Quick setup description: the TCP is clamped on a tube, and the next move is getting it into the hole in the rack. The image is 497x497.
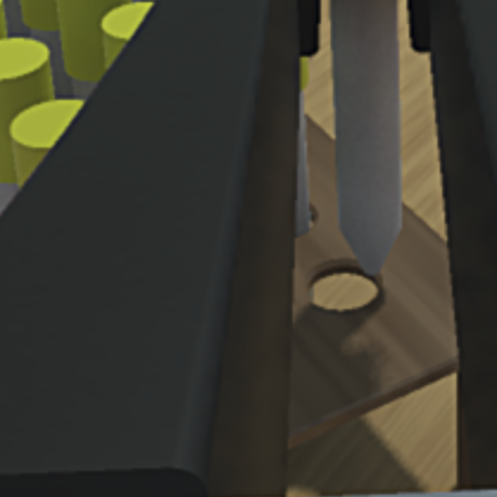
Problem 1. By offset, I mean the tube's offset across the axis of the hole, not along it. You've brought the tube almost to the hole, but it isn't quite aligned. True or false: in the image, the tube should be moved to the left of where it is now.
True

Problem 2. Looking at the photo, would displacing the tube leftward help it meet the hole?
Yes

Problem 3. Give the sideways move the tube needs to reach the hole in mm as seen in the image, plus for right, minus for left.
-3.8 mm
